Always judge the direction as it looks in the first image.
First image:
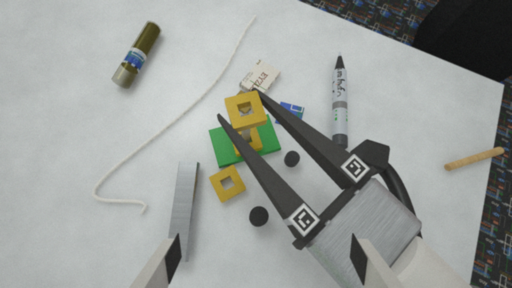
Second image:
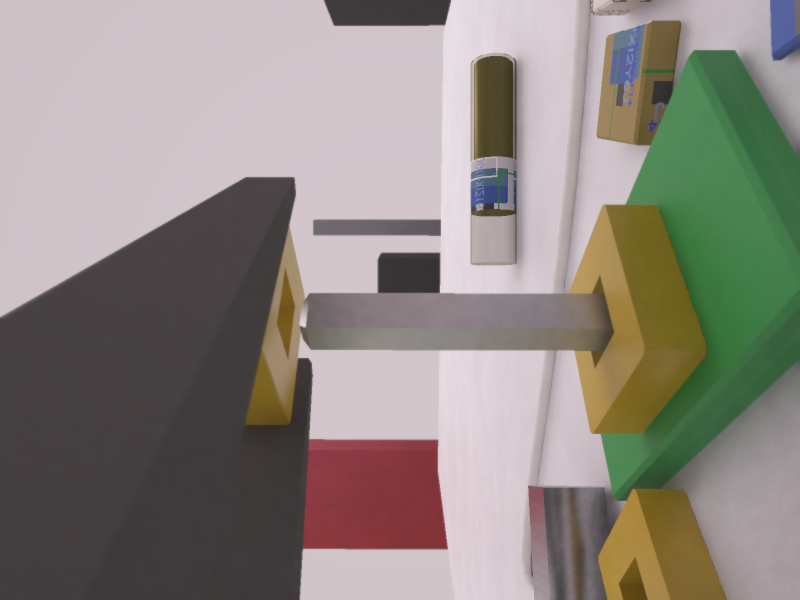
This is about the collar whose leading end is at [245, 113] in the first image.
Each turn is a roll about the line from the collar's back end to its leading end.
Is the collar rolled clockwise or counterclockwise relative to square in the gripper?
clockwise
